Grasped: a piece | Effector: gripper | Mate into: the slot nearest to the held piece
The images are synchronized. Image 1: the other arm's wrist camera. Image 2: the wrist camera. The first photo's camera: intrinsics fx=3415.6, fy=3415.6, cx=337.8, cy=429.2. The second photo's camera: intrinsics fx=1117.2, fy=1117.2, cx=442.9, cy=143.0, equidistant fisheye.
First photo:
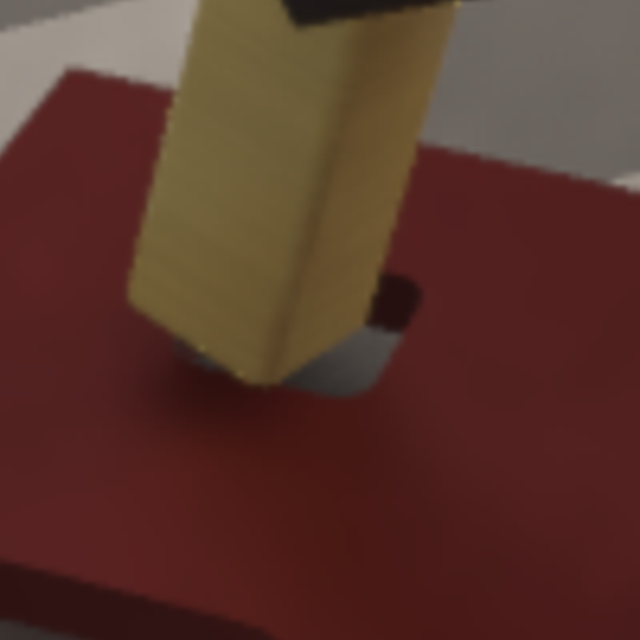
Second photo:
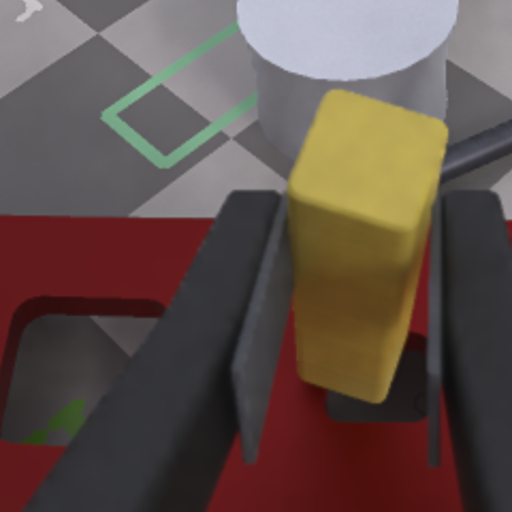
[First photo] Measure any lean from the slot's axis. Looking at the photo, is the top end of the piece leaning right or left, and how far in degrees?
Right, 12°
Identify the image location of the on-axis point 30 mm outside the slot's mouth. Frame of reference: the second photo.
(373,274)
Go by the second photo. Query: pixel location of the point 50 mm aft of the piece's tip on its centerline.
(363,222)
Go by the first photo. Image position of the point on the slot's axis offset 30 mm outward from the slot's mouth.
(300,11)
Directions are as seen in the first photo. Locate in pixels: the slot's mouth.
(298,318)
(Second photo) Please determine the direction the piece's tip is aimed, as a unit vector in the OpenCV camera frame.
[-0.10, 0.50, 0.86]
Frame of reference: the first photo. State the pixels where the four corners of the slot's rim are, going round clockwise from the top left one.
(239,238), (433,282), (361,403), (160,355)
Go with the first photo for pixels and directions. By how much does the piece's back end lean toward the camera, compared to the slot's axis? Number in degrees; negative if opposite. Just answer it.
0
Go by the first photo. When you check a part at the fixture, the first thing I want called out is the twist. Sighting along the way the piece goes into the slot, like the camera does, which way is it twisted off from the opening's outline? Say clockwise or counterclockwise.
clockwise
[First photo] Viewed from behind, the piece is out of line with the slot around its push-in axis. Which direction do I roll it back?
Counterclockwise
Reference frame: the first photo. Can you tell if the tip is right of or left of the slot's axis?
Left
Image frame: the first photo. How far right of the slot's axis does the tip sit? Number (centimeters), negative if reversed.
-0.4
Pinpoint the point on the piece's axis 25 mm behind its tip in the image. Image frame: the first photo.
(313,62)
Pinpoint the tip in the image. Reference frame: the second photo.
(353,351)
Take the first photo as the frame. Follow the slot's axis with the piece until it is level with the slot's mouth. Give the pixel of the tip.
(245,338)
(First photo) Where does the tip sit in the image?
(245,311)
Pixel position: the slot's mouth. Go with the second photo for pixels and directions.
(378,376)
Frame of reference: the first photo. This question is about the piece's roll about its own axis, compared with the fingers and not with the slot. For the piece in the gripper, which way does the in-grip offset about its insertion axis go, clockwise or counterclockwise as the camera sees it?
clockwise
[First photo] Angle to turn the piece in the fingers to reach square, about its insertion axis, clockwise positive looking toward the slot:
-17°
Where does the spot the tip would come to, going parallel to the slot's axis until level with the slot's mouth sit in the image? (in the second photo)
(353,360)
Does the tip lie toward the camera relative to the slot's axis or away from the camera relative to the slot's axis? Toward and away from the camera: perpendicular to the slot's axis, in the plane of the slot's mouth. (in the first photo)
Toward
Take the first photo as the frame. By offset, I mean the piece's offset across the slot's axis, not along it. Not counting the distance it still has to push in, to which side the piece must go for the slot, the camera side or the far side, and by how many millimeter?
To the far side, 3 mm.
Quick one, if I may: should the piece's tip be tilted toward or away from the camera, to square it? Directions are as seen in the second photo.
Toward
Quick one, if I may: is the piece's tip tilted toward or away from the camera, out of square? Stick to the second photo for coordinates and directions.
Away
